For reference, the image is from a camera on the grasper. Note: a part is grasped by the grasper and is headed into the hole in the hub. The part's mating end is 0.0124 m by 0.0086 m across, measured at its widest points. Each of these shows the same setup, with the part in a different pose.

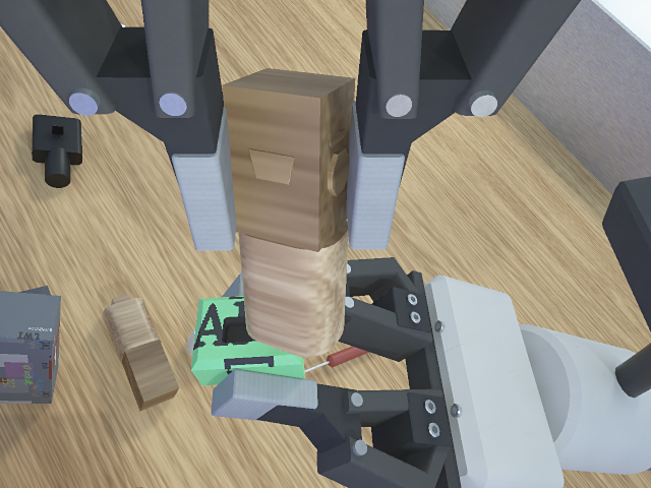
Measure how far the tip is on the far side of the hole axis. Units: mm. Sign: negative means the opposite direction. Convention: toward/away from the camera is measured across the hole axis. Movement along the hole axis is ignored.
-12.8
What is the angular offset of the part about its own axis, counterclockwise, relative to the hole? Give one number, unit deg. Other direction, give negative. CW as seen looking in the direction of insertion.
-26
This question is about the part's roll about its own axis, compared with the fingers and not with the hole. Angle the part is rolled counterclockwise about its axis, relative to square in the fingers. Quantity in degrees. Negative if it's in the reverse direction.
-26
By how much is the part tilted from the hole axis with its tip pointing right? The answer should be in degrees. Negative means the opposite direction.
-11
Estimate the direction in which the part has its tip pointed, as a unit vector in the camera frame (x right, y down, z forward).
[-0.02, 0.86, 0.51]

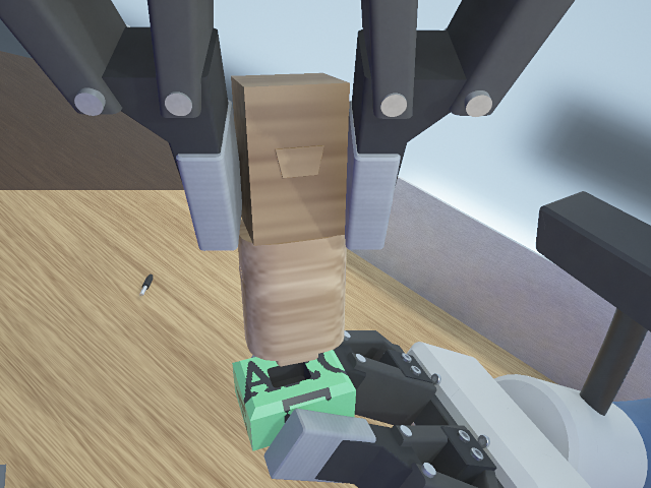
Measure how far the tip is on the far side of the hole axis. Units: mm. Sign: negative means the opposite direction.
-7.0
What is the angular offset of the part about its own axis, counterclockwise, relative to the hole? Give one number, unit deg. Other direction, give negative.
-4
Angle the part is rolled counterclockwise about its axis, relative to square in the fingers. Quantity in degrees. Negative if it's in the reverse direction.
15
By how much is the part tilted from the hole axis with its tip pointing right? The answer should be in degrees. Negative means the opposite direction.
0
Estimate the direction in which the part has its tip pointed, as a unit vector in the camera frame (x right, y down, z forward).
[0.00, 0.91, 0.42]

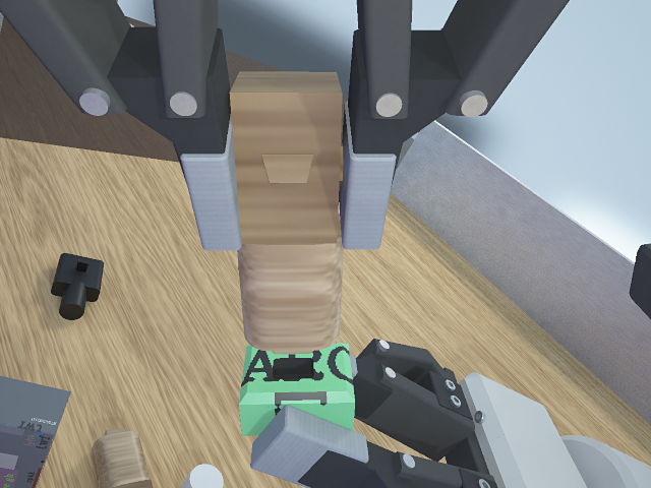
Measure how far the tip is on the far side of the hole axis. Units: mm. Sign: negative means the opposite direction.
0.0
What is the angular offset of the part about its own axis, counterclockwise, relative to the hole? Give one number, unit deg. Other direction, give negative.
0
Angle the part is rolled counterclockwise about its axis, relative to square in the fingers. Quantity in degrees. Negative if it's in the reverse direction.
0
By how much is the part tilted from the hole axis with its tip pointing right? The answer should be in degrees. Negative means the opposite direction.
0
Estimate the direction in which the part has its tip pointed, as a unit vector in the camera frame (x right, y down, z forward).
[-0.02, 0.86, 0.51]

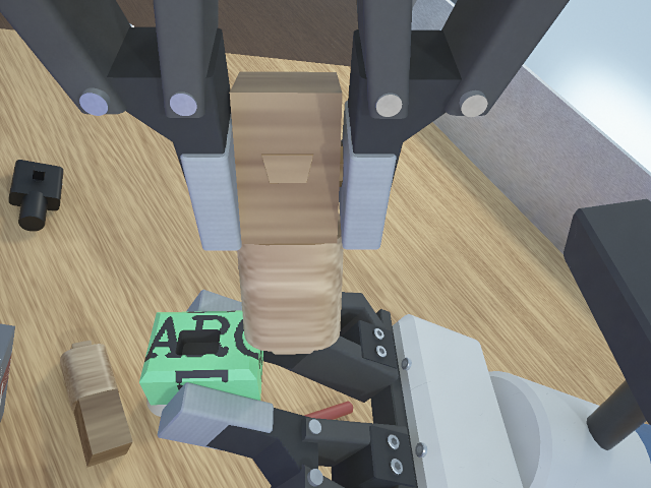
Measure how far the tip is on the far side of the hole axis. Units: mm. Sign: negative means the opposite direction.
-8.8
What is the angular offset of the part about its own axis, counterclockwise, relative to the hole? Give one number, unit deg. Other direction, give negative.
0
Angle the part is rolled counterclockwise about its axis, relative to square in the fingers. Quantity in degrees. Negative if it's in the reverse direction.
0
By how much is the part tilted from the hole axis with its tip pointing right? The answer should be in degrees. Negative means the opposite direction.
-4
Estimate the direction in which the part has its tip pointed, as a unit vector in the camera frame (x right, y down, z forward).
[-0.02, 0.86, 0.51]

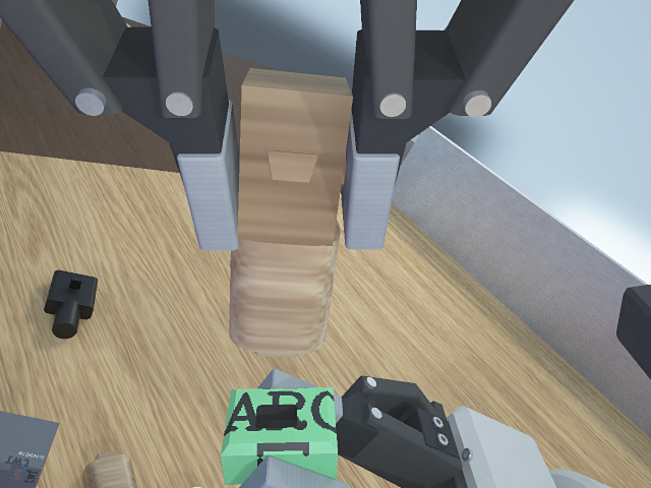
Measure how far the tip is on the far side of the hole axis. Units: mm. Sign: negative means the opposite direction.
6.4
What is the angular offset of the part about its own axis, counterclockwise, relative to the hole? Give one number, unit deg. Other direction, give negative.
0
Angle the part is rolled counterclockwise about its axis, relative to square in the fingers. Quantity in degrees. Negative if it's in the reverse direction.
0
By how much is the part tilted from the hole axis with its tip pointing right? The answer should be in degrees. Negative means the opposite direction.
-5
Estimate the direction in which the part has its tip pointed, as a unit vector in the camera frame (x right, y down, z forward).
[-0.11, 0.87, 0.48]

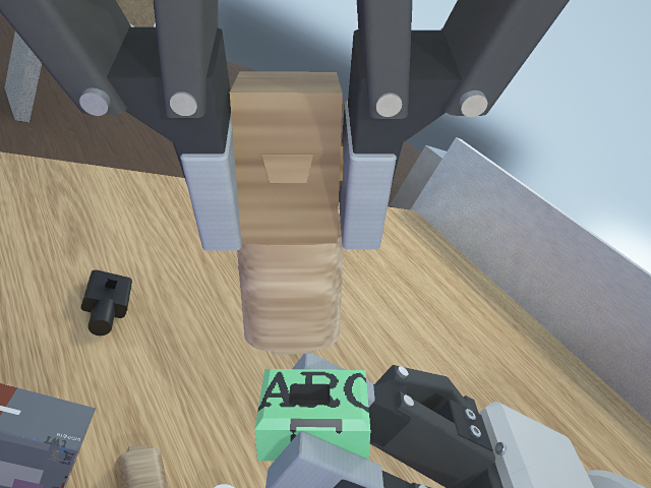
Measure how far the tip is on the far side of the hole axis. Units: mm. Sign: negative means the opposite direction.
3.2
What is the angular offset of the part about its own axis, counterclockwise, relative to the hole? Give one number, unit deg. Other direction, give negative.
3
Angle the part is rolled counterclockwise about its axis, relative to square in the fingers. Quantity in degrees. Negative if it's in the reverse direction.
0
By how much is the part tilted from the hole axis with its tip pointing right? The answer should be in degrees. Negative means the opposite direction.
-1
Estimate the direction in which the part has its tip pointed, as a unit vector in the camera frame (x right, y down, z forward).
[-0.02, 0.86, 0.51]

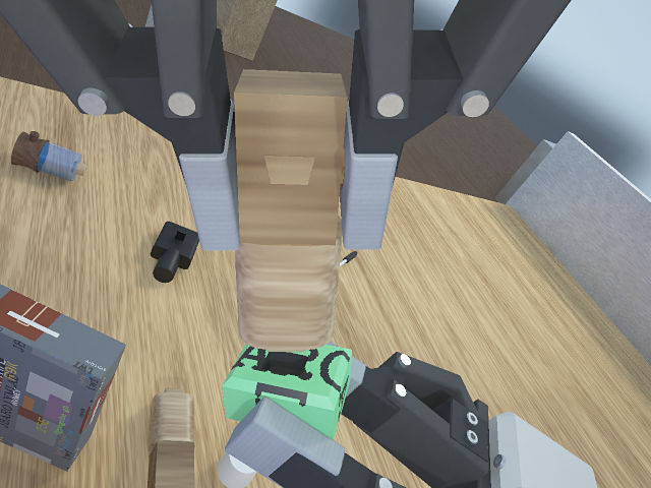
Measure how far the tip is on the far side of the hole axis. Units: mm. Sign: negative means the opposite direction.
1.9
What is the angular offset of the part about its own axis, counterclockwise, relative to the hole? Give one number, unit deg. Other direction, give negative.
16
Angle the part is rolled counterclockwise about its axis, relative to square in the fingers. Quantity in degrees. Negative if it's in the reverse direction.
0
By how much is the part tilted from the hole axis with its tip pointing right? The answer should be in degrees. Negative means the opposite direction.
-2
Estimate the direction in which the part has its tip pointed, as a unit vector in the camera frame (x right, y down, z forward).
[-0.05, 0.85, 0.53]

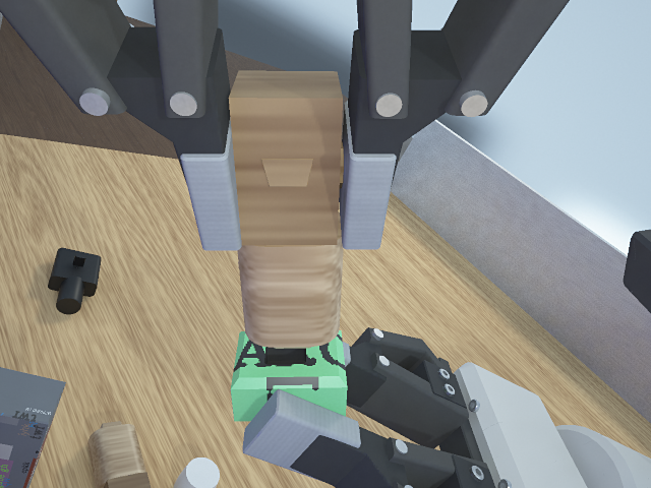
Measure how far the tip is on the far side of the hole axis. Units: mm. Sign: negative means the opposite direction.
0.2
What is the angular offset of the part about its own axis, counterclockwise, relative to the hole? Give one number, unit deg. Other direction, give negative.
0
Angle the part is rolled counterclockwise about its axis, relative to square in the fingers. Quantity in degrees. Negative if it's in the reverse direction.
0
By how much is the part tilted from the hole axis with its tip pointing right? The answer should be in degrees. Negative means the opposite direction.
0
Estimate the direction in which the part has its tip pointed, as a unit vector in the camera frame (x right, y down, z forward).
[-0.02, 0.83, 0.56]
